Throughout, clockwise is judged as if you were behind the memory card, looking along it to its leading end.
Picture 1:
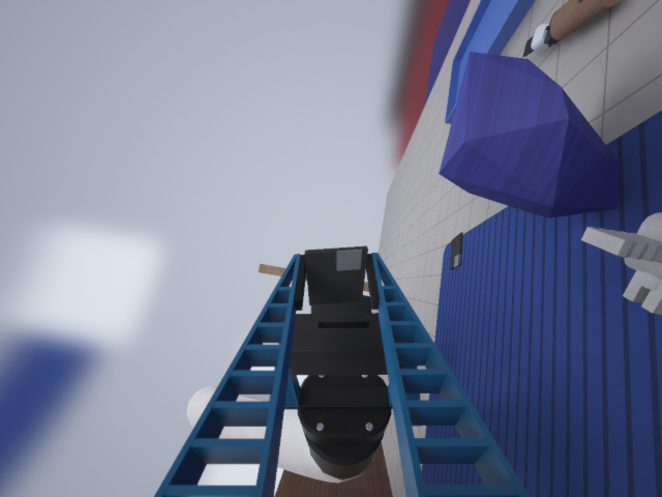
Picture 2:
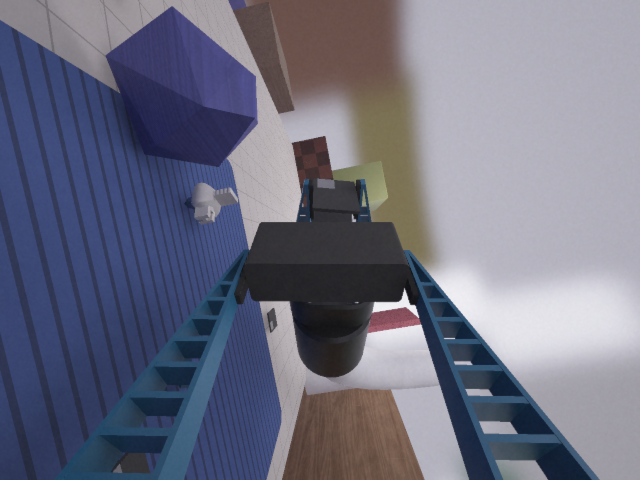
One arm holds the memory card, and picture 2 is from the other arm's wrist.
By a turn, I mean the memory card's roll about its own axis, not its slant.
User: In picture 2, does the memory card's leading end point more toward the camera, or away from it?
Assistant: Toward

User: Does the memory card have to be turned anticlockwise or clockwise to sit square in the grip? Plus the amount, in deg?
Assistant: 6° clockwise

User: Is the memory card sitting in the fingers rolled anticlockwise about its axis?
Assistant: Yes
